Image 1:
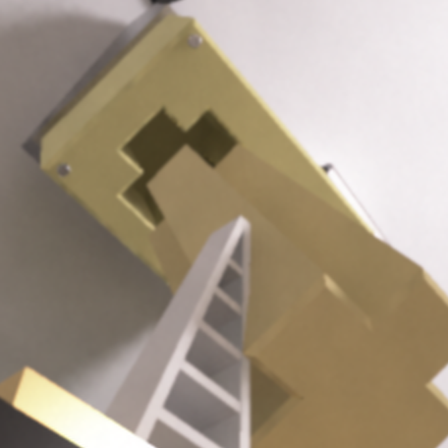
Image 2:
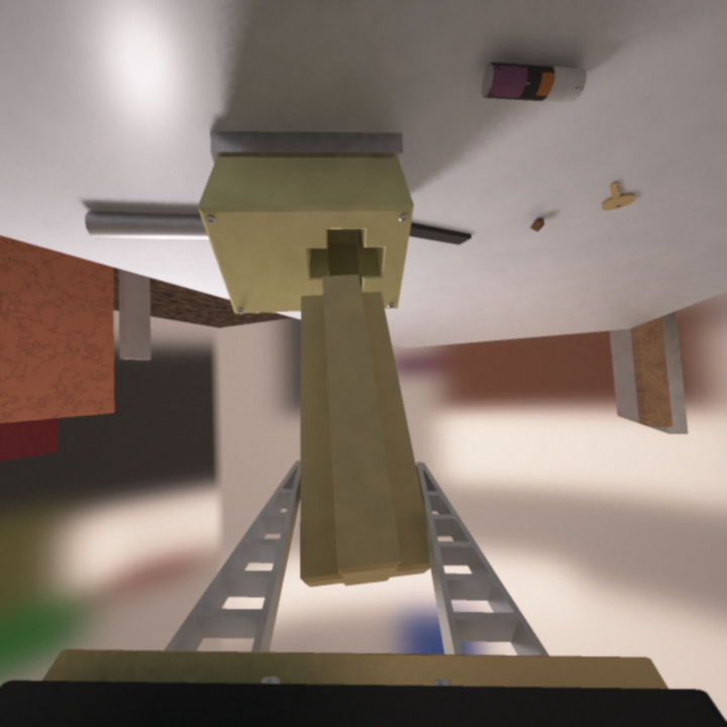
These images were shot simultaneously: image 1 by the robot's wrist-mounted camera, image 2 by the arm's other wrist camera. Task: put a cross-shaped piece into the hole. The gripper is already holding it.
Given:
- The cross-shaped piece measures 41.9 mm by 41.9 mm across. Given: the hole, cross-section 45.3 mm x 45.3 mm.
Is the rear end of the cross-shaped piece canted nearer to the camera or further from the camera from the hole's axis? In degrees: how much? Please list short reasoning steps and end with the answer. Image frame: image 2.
If it were straight, the cross-shaped piece would be seen about 43° from end-on
It's seen about 44° from end-on
Its rear end leans 44 - 43 = 1° further from the camera, so its tip points nearer to the camera
So: 1° further
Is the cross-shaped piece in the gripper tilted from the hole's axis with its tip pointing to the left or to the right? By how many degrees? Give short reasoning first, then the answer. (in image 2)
Tip at [341, 304]
50 mm back along its center line: [349, 380]
If it were straight, that would be at [347, 380]
The difference has a component of 2.1 px to the right
At about 2.18 px/mm, that's 2.1 / 2.18 = 1.0 mm
Its rear end leans asin(1.0 / 50) = 1° that way, so its tip points to the left
So: 1° left
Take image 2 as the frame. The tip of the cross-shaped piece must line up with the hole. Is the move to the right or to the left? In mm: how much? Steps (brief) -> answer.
Tip at [341, 304], hole at [345, 263]
Gap along the axis ≈ 36.8 mm
Pushed straight in, it lands at [339, 263]
Its miss has a component of 6.9 px to the left
Scale that way ≈ 1.64 px/mm
Offset = 6.9 / 1.64 = 4.2 mm
So: 4.2 mm right
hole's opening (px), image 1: [184, 173]
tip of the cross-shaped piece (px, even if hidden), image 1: [211, 207]
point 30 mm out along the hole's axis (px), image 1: [199, 192]
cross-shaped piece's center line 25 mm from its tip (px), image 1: [228, 227]
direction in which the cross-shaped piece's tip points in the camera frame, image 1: [-0.27, -0.34, 0.90]
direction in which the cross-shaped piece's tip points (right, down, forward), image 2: [-0.10, -0.80, 0.59]
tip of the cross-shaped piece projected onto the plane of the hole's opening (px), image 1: [190, 182]
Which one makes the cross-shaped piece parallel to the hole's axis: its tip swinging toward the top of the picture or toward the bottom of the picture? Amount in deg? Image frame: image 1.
1° up
